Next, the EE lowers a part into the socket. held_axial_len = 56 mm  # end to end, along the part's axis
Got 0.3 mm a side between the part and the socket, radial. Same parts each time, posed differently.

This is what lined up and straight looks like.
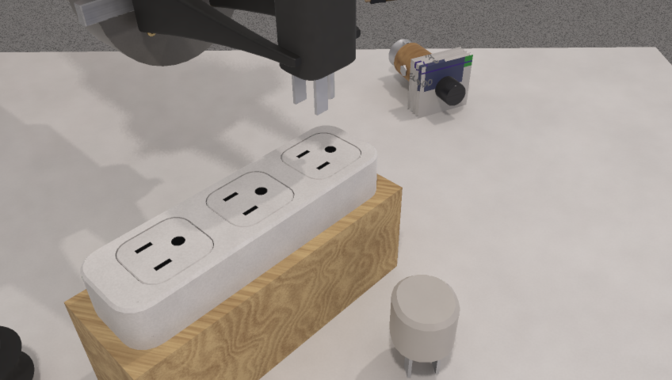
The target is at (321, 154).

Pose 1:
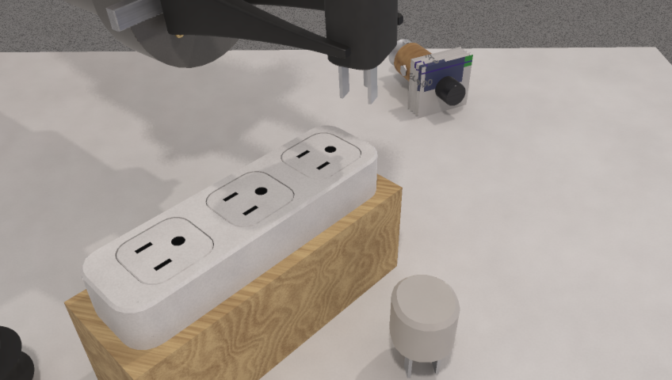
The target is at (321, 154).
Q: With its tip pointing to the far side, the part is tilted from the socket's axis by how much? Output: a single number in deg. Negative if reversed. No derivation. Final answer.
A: 1

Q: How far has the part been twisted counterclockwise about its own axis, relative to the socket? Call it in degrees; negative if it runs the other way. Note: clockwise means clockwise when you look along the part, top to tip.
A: 18

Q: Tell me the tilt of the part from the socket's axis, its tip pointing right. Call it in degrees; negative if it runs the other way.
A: 2

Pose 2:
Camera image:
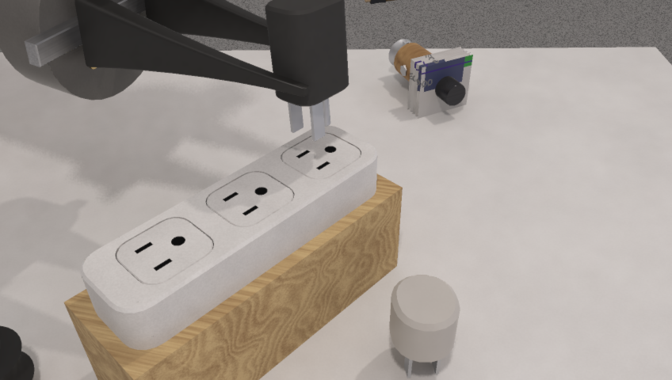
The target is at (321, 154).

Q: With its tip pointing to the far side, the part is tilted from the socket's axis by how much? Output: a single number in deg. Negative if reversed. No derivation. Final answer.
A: -5

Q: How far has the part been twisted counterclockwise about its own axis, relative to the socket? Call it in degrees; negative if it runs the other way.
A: 3

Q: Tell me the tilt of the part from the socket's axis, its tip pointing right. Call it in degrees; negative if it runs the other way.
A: 2

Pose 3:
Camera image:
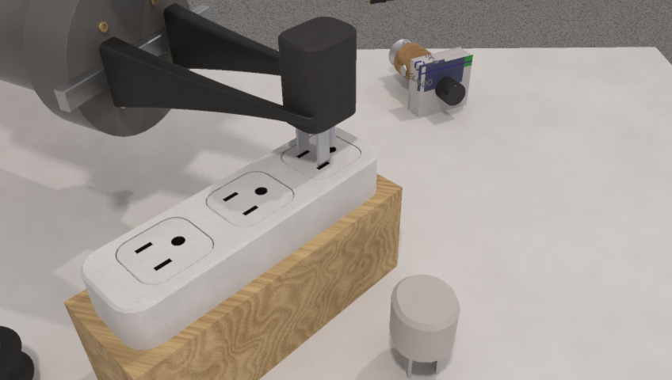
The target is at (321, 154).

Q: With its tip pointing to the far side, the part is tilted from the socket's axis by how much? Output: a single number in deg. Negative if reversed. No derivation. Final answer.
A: 0

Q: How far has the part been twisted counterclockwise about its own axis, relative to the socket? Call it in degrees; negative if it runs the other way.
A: 0

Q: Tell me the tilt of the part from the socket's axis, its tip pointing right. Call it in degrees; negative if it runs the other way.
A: 0

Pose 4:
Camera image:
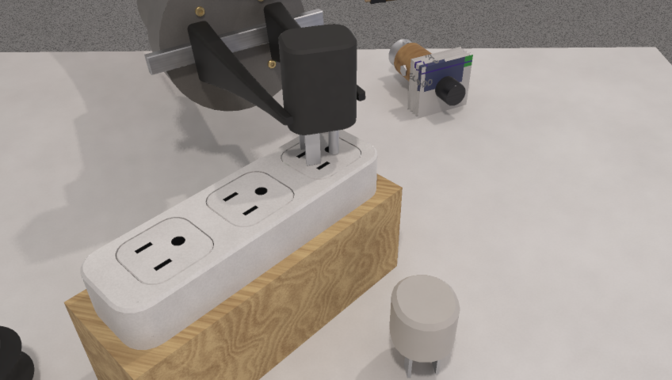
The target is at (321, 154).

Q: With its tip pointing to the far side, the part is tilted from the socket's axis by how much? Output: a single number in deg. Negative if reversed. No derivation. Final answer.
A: 0

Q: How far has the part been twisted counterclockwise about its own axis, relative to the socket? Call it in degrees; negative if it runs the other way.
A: -31

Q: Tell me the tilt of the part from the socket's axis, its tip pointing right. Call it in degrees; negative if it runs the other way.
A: 0

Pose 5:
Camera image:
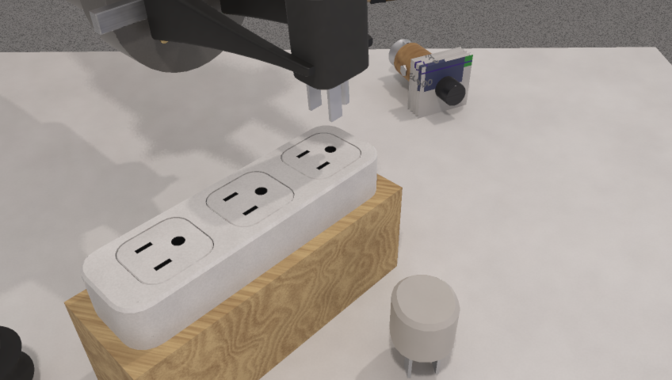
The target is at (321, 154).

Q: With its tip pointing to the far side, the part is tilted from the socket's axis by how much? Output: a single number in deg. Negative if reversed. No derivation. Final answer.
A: 2

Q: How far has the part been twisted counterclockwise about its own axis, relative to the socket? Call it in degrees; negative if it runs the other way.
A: -2

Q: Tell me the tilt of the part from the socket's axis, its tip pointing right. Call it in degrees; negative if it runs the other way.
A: 3

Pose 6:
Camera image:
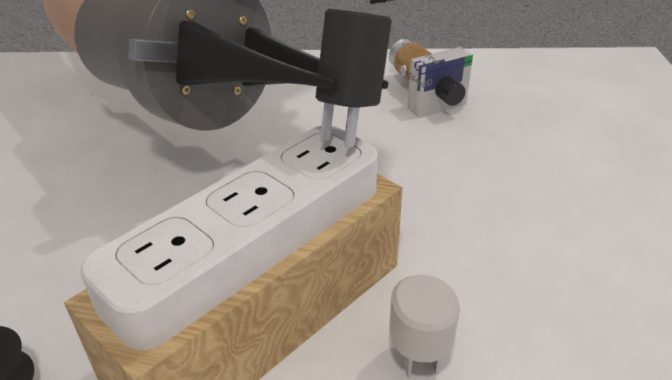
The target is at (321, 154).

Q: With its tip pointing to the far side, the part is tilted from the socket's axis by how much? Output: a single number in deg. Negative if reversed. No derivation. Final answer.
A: -24

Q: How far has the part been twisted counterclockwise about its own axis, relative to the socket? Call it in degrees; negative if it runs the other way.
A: 12

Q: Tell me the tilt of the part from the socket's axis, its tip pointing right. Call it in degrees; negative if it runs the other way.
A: -8
